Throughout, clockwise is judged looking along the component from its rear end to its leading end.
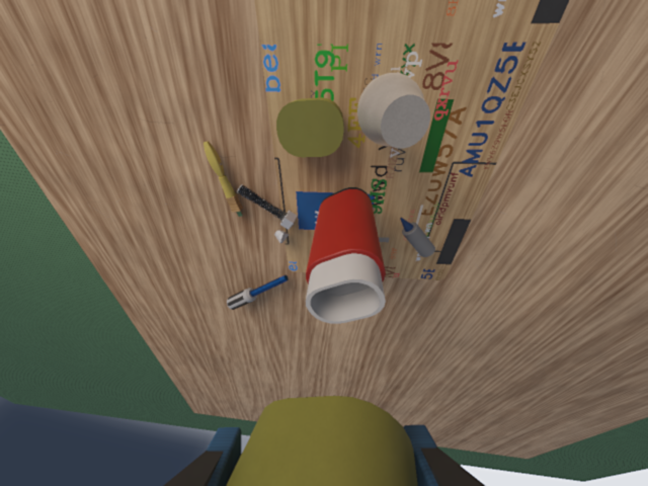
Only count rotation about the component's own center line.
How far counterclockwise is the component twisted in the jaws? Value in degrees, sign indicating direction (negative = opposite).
+20
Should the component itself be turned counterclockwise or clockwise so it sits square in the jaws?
Clockwise
